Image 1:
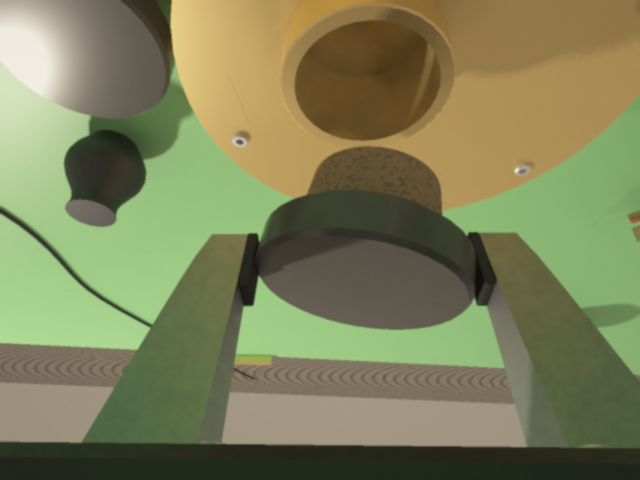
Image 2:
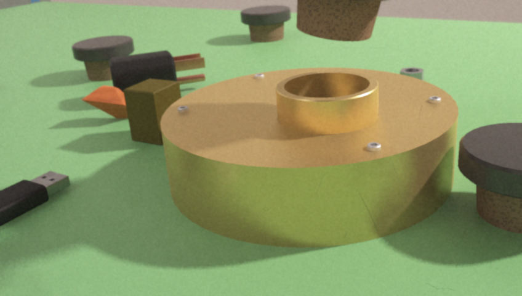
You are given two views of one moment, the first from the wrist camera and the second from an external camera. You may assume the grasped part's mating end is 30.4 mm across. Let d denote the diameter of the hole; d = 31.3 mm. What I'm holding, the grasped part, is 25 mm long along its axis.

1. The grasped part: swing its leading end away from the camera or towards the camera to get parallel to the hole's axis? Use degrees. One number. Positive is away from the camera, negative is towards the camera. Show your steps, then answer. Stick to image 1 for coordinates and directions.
If it were straight, the grasped part would be seen about 52° from end-on
It's seen about 53° from end-on
Its rear end leans 53 - 52 = 1° away from the camera, so its leading end points towards the camera
Final answer: 1
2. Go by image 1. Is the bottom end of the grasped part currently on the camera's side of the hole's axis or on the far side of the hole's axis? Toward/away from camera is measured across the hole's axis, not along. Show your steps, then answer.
Image 1: leading end at (375, 190), hole at (366, 88)
Image 2: leading end at (333, 30), hole at (326, 84)
Let g be the gap along the axis, d the offset away from image 1's camera, and s the offset to the right in image 1
s ≈ 0.5 mm
In image 1 it looks 21.5 mm out along the axis: 0.64 g + 0.77 d = 21.5
In image 2 it looks 19.9 mm out along the axis: 0.96 g + 0.28 d + 0.08 s = 19.9
Solving: g = 16.6 mm, d = 14.2 mm
Final answer: far side
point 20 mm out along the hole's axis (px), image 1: (371, 158)
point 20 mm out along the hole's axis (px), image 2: (324, 29)
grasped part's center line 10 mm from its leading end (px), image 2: (337, 3)
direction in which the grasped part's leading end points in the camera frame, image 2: [-0.10, 0.89, 0.44]
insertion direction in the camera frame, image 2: [0.07, 0.92, 0.39]
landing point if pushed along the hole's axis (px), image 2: (334, 73)
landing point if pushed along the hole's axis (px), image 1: (372, 136)
